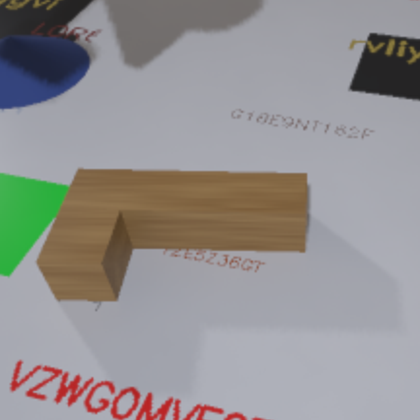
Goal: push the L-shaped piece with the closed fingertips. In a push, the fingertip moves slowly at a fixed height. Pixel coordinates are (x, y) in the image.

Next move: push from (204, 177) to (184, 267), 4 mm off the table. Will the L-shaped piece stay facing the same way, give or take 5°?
No
